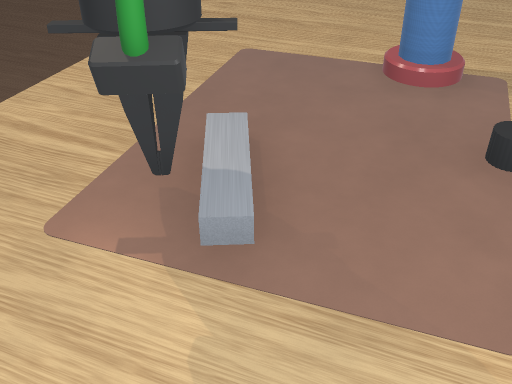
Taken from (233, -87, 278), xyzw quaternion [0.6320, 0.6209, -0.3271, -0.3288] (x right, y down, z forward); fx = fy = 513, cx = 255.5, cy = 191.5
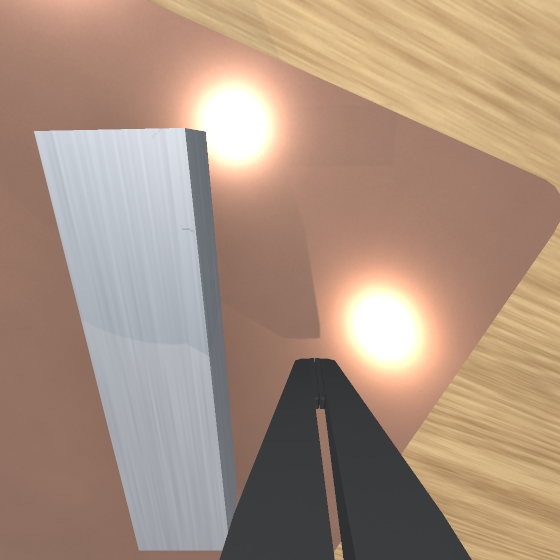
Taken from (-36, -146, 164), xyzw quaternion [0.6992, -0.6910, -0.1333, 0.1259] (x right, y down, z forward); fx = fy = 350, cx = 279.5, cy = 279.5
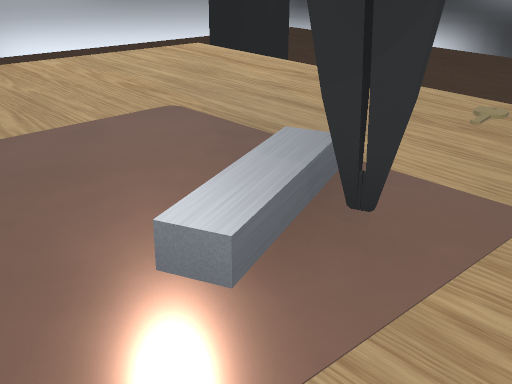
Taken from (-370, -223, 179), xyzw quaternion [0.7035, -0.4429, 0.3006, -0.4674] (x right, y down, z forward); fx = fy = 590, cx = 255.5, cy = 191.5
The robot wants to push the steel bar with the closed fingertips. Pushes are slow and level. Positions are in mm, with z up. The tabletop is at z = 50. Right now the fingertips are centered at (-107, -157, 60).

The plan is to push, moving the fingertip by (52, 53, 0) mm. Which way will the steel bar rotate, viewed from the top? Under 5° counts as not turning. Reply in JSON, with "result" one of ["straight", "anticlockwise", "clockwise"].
{"result": "anticlockwise"}

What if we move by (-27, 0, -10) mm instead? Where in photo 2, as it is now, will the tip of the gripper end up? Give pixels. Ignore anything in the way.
(309, 405)
